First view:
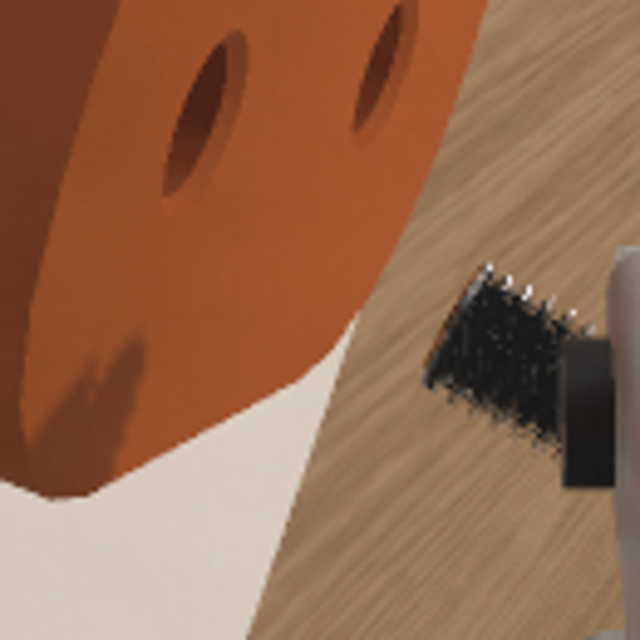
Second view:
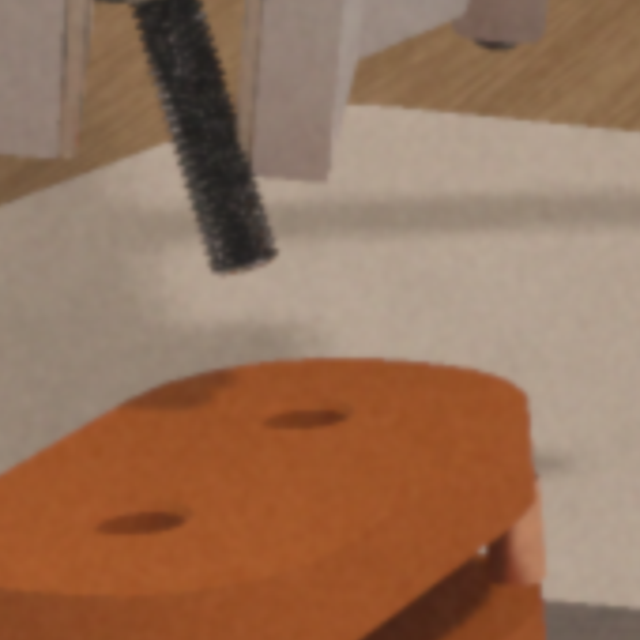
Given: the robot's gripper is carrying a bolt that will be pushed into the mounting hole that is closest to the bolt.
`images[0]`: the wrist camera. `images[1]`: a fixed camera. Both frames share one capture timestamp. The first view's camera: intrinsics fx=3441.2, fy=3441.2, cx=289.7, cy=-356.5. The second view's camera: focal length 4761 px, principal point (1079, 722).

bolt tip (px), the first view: (451, 322)
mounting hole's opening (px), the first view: (206, 124)
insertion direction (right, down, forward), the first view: [-0.91, -0.29, 0.30]
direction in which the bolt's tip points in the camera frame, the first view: [-0.86, -0.46, 0.21]
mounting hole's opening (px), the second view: (304, 414)
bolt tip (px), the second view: (245, 264)
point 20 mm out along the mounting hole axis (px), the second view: (282, 177)
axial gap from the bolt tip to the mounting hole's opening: 12.5 mm
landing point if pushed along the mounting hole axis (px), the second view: (259, 410)
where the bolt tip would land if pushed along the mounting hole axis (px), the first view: (177, 217)

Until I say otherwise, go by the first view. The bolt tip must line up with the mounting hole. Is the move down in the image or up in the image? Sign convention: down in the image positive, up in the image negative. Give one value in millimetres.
-4.1

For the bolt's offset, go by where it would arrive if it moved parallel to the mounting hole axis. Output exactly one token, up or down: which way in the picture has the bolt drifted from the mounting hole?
down

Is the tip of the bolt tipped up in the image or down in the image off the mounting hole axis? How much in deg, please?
up, 9°

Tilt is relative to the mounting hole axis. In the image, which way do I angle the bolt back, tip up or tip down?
Tip down

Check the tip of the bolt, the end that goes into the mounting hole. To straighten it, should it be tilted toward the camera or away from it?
Away from it

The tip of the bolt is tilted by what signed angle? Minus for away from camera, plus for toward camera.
+7°
